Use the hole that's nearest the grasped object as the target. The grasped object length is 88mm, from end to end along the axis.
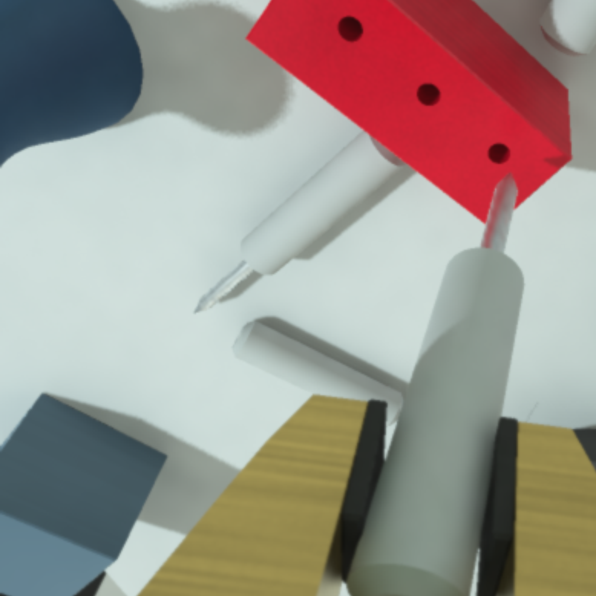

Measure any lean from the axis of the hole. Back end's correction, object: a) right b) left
a

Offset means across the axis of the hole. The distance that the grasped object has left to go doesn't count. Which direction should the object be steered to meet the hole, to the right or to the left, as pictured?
It should be steered to the left.
